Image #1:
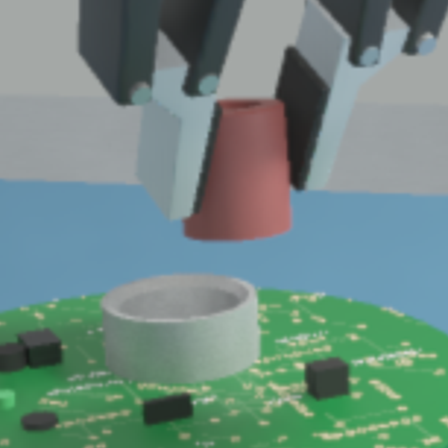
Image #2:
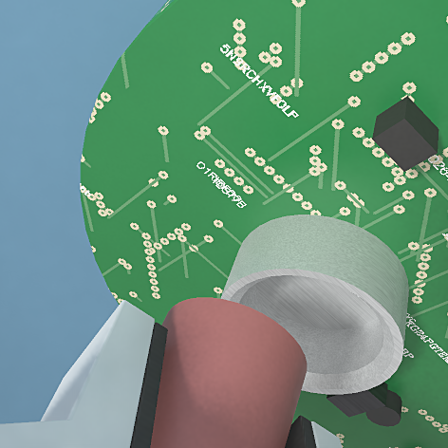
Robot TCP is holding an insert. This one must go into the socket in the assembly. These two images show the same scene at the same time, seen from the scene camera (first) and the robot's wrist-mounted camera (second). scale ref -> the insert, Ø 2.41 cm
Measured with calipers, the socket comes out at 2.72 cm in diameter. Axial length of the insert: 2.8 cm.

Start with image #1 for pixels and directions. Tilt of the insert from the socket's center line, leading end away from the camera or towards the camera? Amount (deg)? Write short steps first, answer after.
If it were straight, the insert would be seen about 74° from end-on
It's seen about 78° from end-on
Its tail end leans 78 - 74 = 4° away from the camera, so its leading end points towards the camera
Final answer: Towards, 4 deg
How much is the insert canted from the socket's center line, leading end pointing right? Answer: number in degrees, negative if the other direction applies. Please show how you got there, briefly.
Leading end at (237, 230)
20 mm back along its center line: (231, 141)
If it were straight, that would be at (233, 142)
The difference has a component of 1.6 px left
At about 4.57 px/mm, that's 1.6 / 4.57 = 0.4 mm
Its tail end leans asin(0.4 / 20) = 1° that way, so its leading end points right
Final answer: 1
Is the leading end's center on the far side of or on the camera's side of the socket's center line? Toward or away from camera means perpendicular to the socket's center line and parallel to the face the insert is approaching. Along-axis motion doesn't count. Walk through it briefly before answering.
Image #1: leading end at (237, 230), socket at (179, 296)
Image #2: leading end at (233, 347), socket at (306, 336)
Let g be the gap along the axis, d the offset away from image #1's camera, and s the offset to the right in image #1
s ≈ 13.7 mm
In image #1 it looks 13.9 mm out along the axis: 0.95 g + 0.31 d - 0.01 s = 13.9
In image #2 it looks -10.8 mm across the axis (right is positive): -0.85 d - 0.53 s = -10.8
Solving: g = 13.4 mm, d = 4.2 mm
Final answer: Far side
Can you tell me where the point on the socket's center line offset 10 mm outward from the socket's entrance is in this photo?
(176, 253)
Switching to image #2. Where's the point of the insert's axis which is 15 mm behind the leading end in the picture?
(200, 433)
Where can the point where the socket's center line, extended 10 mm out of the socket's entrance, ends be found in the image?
(295, 382)
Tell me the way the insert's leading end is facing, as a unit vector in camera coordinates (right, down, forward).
[0.33, -0.62, 0.71]
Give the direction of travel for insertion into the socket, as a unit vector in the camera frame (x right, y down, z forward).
[0.28, -0.59, 0.76]
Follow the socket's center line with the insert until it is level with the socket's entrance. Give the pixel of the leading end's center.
(254, 286)
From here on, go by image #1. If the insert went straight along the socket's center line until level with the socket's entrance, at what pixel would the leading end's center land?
(240, 287)
